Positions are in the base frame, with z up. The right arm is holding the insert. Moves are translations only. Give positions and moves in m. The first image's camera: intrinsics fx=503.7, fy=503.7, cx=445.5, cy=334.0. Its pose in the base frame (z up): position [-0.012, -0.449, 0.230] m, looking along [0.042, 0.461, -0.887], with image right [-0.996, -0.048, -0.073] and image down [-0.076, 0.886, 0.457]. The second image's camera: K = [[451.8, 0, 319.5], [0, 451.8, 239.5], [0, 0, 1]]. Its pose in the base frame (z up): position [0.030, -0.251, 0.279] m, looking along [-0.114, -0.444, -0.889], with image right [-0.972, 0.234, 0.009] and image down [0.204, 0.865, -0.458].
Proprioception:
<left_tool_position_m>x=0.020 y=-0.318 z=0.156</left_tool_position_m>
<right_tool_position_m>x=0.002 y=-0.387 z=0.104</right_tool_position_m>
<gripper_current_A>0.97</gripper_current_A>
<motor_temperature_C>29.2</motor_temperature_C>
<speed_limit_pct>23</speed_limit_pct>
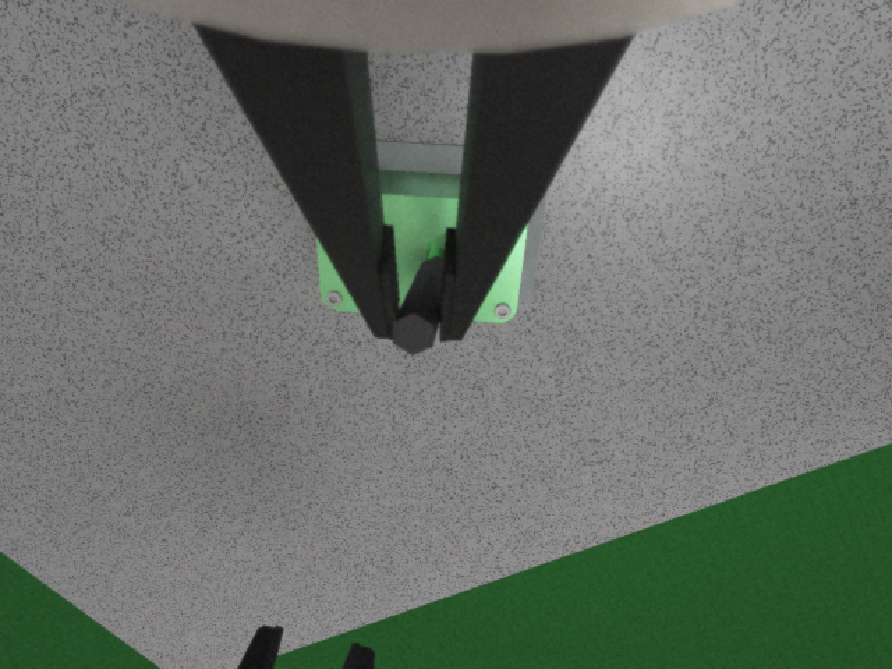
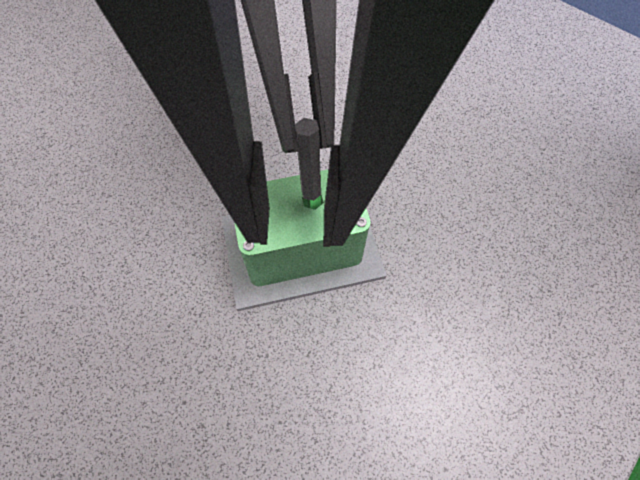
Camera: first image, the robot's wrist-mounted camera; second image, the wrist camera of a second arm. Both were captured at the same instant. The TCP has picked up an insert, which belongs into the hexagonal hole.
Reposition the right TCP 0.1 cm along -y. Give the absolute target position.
x=0.002 y=-0.388 z=0.104
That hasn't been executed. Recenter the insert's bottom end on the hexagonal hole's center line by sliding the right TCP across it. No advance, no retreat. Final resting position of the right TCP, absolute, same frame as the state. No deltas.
x=0.001 y=-0.390 z=0.104
